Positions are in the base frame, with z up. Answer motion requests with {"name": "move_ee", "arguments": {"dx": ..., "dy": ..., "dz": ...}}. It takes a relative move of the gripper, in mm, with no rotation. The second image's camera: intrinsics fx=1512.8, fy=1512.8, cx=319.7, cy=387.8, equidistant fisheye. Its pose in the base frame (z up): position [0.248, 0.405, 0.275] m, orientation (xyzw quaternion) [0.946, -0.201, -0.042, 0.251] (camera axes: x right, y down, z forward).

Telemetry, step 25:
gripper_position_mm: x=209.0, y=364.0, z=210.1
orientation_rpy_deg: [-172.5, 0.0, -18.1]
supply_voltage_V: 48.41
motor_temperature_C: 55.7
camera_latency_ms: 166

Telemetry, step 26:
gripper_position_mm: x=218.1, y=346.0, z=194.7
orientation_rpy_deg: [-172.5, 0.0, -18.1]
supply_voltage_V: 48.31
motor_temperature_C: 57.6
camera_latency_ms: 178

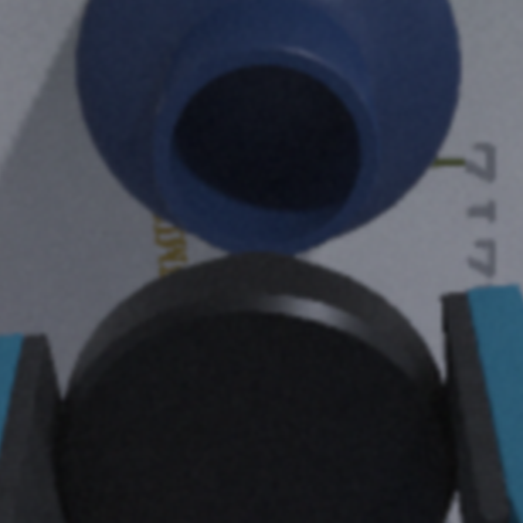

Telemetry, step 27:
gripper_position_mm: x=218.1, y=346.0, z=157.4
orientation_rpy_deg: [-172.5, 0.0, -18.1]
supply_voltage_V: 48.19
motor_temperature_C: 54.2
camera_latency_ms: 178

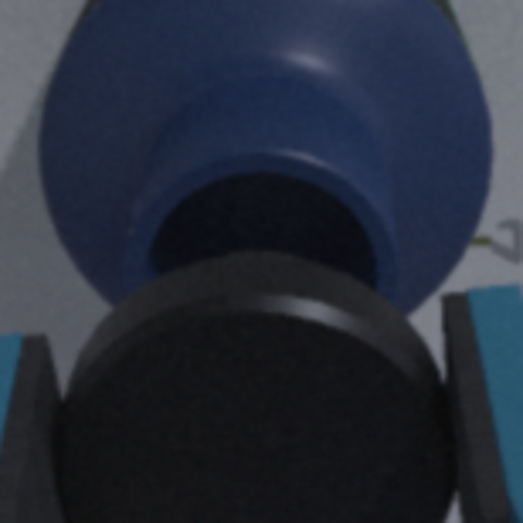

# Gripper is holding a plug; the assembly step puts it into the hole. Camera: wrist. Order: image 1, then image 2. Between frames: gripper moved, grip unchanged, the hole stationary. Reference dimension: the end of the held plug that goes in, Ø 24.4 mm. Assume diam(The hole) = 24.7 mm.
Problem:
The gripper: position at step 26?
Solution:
x=218.1, y=346.0, z=194.7
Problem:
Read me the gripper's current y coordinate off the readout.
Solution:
346.0
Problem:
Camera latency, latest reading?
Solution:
178 ms
